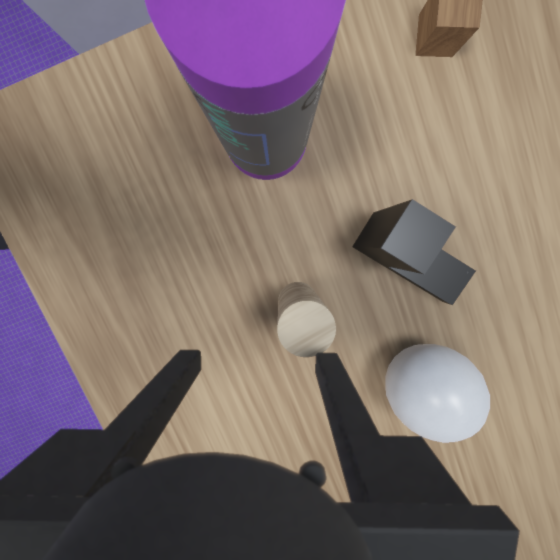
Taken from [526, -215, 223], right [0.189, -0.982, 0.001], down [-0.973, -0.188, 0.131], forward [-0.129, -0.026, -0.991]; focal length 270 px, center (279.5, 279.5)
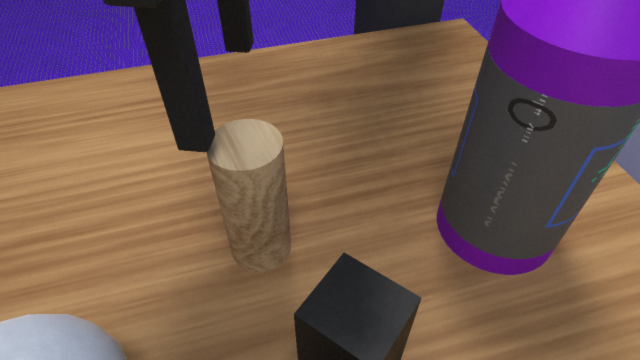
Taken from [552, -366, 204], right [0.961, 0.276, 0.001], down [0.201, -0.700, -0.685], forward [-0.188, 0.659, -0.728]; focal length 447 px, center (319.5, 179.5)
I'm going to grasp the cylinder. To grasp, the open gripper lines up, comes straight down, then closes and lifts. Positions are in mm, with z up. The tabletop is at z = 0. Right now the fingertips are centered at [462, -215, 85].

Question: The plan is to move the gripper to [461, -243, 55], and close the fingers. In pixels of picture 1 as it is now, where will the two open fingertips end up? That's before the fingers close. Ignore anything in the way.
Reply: [256, 350] and [350, 352]

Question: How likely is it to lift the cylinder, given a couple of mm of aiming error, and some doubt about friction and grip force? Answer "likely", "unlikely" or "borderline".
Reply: unlikely

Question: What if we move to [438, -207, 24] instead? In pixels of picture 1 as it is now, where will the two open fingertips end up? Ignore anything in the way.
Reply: [209, 355] and [288, 357]

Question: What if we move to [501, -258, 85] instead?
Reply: [294, 305] and [411, 308]

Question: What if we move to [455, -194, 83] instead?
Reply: [162, 364] and [274, 367]

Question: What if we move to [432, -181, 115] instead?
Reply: [93, 440] and [233, 443]
